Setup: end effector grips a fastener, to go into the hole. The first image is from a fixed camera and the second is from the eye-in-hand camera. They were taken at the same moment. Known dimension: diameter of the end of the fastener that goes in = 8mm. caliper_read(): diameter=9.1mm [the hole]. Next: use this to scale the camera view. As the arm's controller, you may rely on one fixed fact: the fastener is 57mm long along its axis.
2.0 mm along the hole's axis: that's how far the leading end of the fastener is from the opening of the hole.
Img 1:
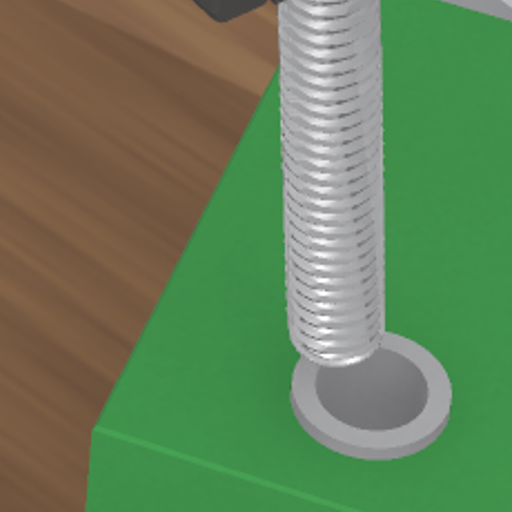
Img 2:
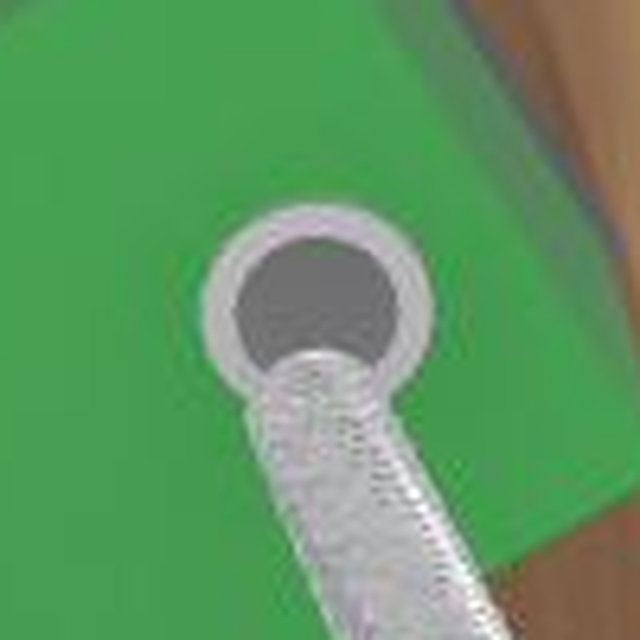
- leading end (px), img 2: (313, 412)
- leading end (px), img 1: (336, 331)
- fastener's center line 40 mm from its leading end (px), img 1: (329, 9)
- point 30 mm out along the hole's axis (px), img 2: (342, 528)
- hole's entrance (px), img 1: (371, 388)
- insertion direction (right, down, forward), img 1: [0.01, 0.72, 0.69]
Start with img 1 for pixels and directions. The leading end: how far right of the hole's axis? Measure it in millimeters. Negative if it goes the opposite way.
-3
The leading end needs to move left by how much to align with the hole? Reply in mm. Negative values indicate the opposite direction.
-3
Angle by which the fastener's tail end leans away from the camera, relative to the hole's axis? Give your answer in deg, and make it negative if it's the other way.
-6
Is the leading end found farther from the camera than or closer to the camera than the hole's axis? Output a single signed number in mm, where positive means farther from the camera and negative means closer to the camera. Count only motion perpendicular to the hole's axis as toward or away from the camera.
4
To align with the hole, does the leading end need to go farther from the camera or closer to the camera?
closer
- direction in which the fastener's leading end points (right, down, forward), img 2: [-0.22, -0.30, 0.93]
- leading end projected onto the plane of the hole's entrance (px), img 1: (334, 348)
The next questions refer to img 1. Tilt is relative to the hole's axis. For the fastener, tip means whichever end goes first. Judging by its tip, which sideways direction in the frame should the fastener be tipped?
Left
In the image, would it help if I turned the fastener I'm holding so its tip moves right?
No
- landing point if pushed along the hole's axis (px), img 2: (312, 399)
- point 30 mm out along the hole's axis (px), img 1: (406, 128)
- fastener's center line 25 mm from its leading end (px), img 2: (400, 592)
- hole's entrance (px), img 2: (317, 313)
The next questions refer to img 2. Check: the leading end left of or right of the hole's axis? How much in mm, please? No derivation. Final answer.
left, 1 mm
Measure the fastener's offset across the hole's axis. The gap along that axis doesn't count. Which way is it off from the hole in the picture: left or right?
Left
